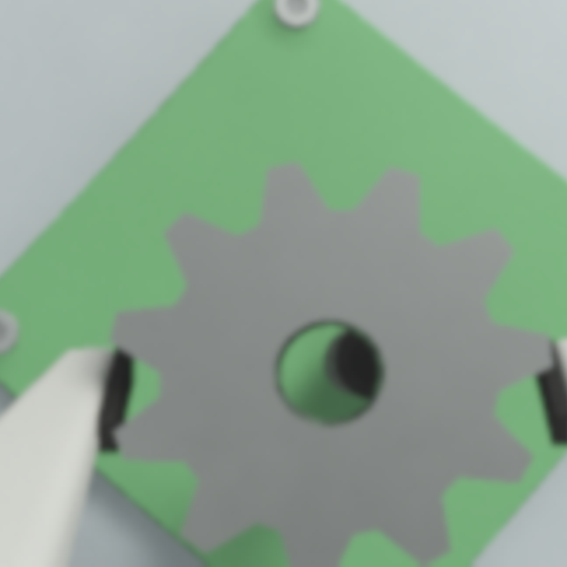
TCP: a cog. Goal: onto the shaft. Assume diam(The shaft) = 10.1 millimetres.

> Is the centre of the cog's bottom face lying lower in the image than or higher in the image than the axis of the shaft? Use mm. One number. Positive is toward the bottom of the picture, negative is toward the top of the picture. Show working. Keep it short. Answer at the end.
Leading end at (329, 372), shaft at (378, 358)
Gap along the axis ≈ 8.6 mm
Pushed straight on, it lands at (327, 372)
Its miss has a component of 12.3 px toward the bottom of the picture
Scale that way ≈ 8.26 px/mm
Offset = 12.3 / 8.26 = 1.5 mm
=> 1.5
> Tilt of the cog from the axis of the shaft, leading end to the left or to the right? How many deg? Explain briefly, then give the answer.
Leading end at (329, 372)
20 mm back along its center line: (329, 373)
If it were straight, that would be at (337, 373)
The difference has a component of 7.8 px to the left
At about 10.04 px/mm, that's 7.8 / 10.04 = 0.8 mm
Its back end leans asin(0.8 / 20) = 2° that way, so its leading end points to the right
=> right, 2°
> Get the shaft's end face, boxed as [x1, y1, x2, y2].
[349, 330, 407, 386]
